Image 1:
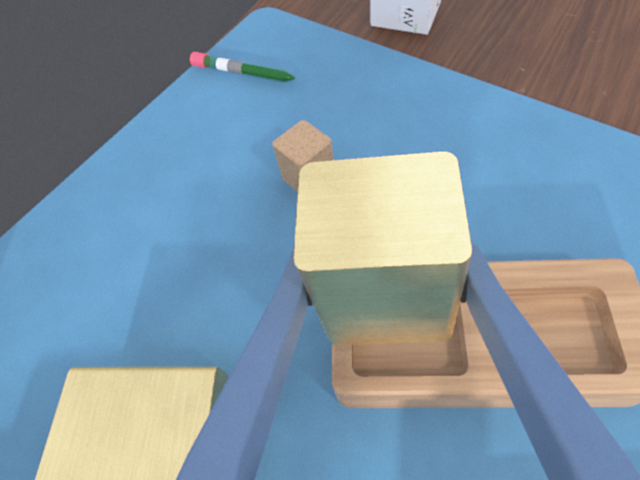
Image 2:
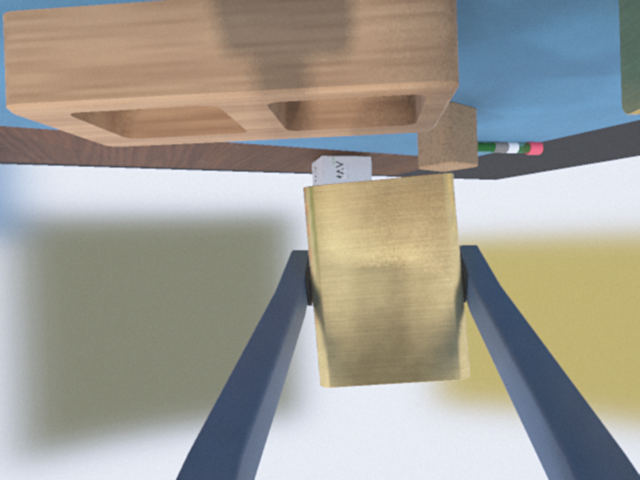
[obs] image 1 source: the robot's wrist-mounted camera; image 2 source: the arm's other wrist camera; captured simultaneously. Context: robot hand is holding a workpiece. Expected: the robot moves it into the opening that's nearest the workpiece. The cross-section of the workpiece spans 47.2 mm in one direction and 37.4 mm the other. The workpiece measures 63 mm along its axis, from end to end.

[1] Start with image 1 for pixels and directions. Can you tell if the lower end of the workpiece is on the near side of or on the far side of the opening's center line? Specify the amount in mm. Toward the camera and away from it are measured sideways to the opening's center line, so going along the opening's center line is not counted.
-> Far side, 4.7 mm

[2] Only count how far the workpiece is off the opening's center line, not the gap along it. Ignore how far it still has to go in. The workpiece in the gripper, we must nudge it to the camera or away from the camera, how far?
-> To the camera, 4.7 mm.

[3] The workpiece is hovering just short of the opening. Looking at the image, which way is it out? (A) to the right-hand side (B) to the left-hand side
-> B

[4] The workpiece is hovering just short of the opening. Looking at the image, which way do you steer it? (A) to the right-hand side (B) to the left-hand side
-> A

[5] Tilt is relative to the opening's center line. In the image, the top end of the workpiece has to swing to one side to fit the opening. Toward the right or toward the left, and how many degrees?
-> Toward the right, 3°
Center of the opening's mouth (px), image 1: [407, 331]
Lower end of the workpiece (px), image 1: [387, 297]
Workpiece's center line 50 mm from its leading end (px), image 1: [381, 231]
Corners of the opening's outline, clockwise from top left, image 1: [351, 292], [458, 289], [469, 375], [352, 376]
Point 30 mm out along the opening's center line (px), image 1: [411, 305]
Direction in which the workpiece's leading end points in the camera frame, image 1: [0.13, 0.51, 0.85]
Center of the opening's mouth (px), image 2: [348, 115]
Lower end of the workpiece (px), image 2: [376, 185]
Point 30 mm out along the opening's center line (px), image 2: [351, 204]
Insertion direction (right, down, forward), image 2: [-0.03, -1.00, 0.00]
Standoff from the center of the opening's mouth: 23.2 mm
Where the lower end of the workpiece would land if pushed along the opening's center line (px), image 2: [374, 118]
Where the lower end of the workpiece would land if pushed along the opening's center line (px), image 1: [386, 318]

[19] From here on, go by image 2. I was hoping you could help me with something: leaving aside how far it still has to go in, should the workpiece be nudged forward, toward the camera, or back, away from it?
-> forward

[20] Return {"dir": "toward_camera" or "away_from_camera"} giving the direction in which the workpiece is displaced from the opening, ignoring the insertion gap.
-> {"dir": "away_from_camera"}

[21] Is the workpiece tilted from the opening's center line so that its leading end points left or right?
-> Left

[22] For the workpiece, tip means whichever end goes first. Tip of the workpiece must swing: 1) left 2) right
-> 2
